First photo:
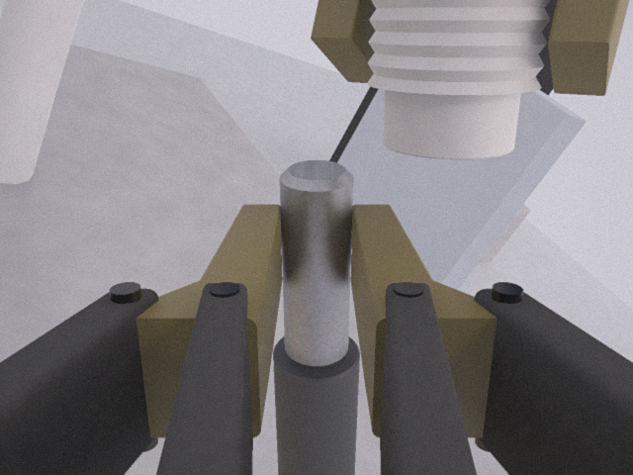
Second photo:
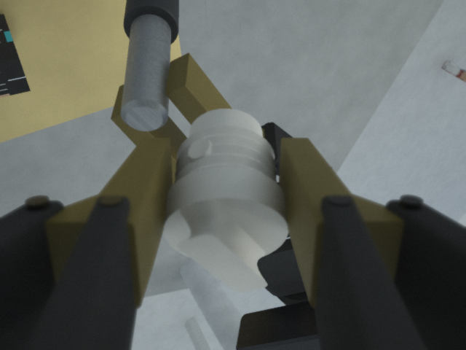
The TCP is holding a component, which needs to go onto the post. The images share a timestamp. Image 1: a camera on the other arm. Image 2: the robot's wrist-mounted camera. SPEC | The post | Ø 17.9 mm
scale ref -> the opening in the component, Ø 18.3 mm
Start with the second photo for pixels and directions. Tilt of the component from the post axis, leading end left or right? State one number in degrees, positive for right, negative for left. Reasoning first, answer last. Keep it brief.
Leading end at (225, 135)
50 mm back along its center line: (225, 258)
If it were straight, that would be at (234, 264)
The difference has a component of 9.6 px left
At about 3.36 px/mm, that's 9.6 / 3.36 = 2.9 mm
Its rear end leans asin(2.9 / 50) = 3° that way, so its leading end points right
Answer: 3

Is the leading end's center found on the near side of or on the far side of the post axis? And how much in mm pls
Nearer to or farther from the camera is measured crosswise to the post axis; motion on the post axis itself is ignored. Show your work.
The second photo: leading end at (225, 135), post at (144, 119)
The first photo: leading end at (446, 145), post at (316, 169)
Let g be the gap along the axis, d the offset away from the second photo's camera, and s the offset to the right in the second photo
s ≈ 30.2 mm
In the second photo it looks 2.8 mm out along the axis: 0.75 g + 0.65 d - 0.08 s = 2.8
In the first photo it looks 5.1 mm out along the axis: 0.94 g - 0.29 d - 0.19 s = 5.1
Solving: g = 10.3 mm, d = -3.9 mm
Answer: near side, 3.9 mm

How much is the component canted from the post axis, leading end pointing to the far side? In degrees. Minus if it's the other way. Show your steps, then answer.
If it were straight, the component would be seen about 51° from end-on
It's seen about 46° from end-on
Its rear end leans 51 - 46 = 5° to the near side, so its leading end points to the far side
Answer: 5
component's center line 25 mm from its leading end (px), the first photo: (456, 17)
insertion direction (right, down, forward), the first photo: [0.00, 0.89, 0.45]
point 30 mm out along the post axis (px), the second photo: (139, 186)
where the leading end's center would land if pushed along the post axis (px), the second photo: (224, 114)
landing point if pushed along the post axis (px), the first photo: (441, 191)
